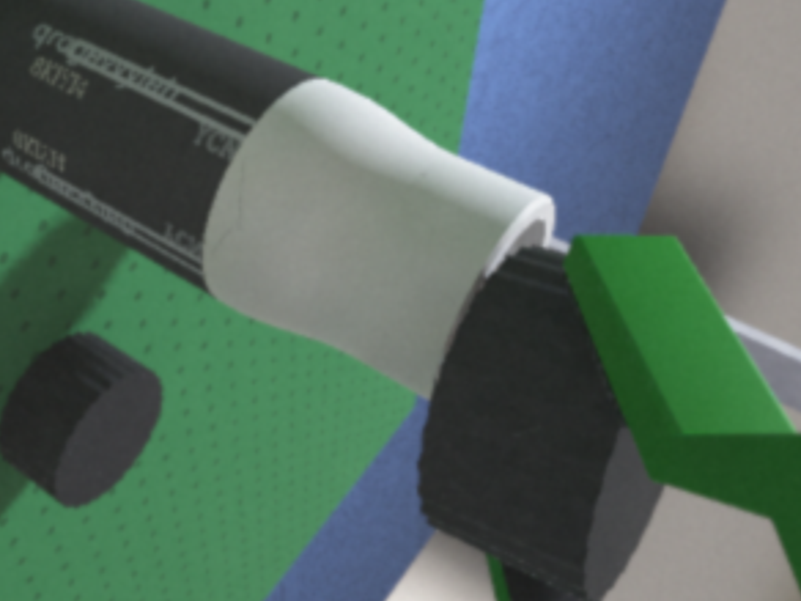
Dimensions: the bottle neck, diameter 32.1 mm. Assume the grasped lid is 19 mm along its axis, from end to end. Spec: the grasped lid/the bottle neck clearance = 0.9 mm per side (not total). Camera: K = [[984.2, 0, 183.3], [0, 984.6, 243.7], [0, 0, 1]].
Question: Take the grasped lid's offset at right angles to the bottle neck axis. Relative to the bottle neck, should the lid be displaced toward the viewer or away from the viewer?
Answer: Away from the viewer
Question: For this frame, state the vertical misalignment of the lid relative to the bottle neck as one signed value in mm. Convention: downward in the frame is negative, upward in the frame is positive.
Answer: -10.2 mm
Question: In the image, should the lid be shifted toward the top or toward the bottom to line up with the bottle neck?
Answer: Toward the top
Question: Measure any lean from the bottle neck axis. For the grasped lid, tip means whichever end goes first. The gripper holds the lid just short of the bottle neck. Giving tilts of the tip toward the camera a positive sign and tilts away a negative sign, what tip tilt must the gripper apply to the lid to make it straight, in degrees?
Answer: +8°
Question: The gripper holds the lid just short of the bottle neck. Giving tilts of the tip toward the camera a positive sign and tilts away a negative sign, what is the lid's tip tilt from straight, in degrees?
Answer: -8°
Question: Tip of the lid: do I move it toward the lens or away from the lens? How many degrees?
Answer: Toward the lens, 8°
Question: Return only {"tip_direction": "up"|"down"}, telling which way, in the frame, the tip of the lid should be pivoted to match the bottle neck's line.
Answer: {"tip_direction": "up"}
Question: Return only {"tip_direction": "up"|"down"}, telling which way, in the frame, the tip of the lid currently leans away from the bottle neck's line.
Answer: {"tip_direction": "down"}
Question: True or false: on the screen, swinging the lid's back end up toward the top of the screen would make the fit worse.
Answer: True
